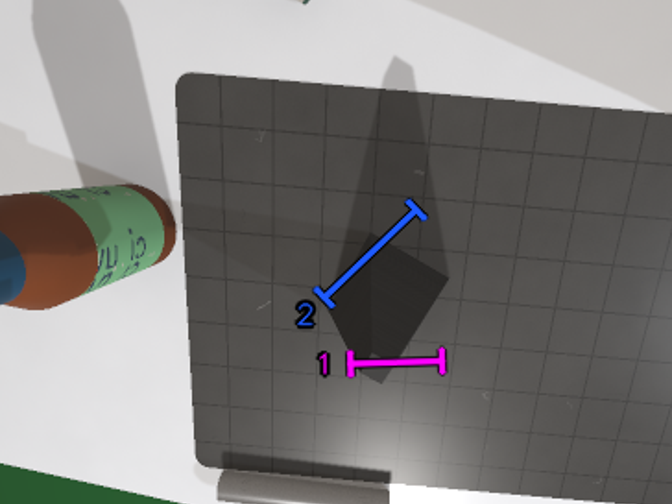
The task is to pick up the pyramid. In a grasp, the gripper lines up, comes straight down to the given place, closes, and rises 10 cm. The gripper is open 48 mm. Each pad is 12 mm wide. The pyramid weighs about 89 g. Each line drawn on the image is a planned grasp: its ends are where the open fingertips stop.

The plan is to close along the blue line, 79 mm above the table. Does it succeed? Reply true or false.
false
